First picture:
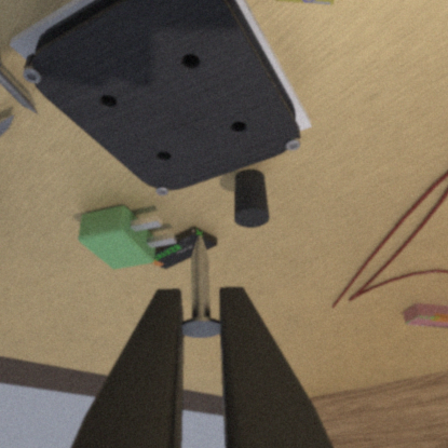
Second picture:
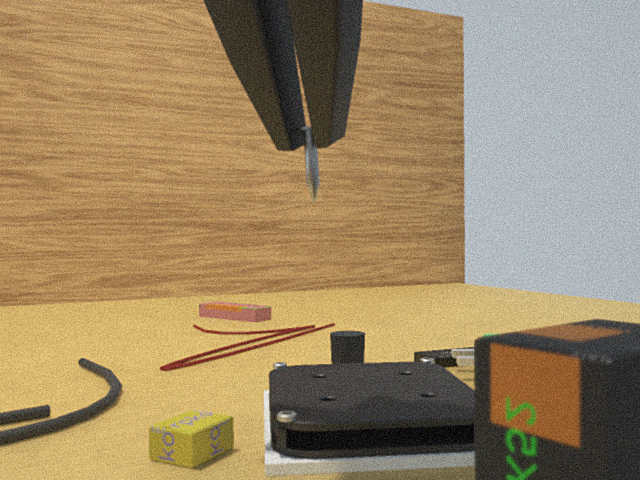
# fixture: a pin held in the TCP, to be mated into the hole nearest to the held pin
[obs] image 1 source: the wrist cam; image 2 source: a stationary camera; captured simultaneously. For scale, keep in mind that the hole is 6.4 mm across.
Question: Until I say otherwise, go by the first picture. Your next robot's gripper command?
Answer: Tilt the pin's back end 3.4 degrees away from the viewer, pivoting on its tip. Move the pin 4.2 mm to the left and 2.2 mm away from the viewer. Then push it straight in.
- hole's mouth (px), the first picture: (190, 62)
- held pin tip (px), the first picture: (199, 235)
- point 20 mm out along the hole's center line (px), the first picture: (189, 101)
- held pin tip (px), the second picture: (314, 202)
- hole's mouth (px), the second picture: (328, 398)
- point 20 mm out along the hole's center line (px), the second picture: (327, 346)
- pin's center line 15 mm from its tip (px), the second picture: (311, 163)
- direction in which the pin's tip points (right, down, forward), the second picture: [0.06, 1.00, 0.05]
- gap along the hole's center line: 75.6 mm
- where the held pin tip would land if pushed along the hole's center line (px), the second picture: (315, 398)
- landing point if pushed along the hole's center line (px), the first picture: (202, 57)

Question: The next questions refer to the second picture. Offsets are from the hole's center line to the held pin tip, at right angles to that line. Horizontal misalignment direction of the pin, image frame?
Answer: left

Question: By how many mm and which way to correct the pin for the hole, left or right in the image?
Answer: 4.8 mm right
